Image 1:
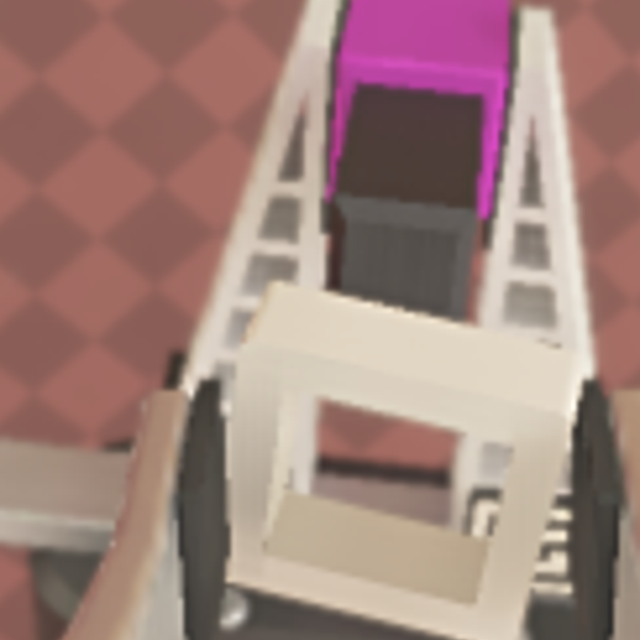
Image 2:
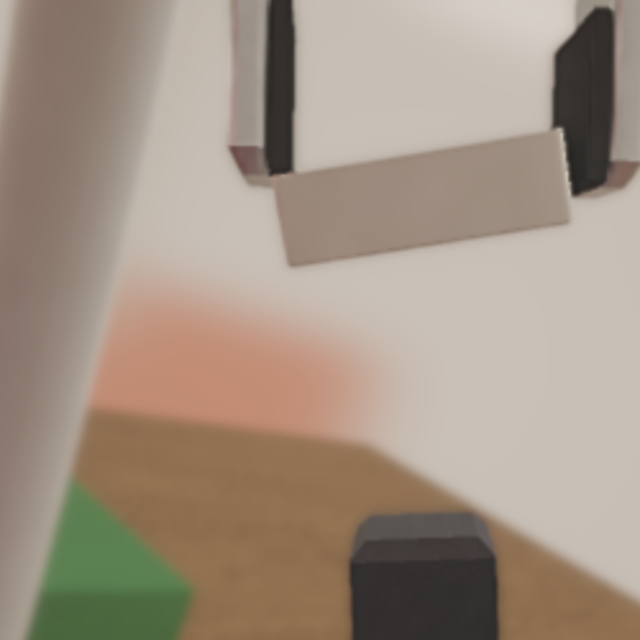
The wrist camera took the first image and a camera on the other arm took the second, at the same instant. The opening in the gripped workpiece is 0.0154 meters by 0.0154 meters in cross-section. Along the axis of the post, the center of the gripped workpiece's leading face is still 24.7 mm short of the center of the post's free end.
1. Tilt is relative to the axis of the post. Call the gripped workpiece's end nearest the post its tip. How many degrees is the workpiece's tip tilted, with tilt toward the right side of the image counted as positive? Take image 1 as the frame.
7.1°

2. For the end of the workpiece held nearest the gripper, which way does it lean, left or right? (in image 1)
left

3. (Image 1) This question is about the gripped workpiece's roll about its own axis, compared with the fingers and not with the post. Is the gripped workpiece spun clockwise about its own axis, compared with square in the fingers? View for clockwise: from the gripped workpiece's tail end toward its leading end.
Yes

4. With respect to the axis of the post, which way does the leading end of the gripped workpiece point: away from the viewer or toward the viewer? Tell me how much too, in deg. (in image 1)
5.8° toward

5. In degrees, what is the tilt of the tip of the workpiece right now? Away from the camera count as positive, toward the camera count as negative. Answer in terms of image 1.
-5.8°

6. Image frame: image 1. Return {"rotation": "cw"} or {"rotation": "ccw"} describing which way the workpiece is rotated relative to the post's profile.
{"rotation": "cw"}
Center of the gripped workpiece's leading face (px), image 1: (403, 435)
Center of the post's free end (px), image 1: (397, 274)
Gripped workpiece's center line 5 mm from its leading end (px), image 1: (388, 481)
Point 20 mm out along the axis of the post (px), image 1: (379, 408)
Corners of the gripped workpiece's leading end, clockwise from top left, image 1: (267, 275), (587, 351), (527, 583), (237, 511)
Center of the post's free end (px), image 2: (421, 524)
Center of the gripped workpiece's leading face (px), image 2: (433, 236)
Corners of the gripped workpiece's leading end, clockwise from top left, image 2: (284, 270), (325, 246), (552, 209), (576, 224)
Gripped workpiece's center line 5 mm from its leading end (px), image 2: (424, 178)
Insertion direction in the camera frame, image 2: [0.04, 1.00, 0.08]
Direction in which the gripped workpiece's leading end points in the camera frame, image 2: [0.16, 0.97, 0.18]
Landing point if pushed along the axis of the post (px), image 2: (443, 520)
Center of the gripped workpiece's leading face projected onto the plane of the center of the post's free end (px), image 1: (421, 266)

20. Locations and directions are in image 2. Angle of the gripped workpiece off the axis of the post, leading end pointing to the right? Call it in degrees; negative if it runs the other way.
7.1
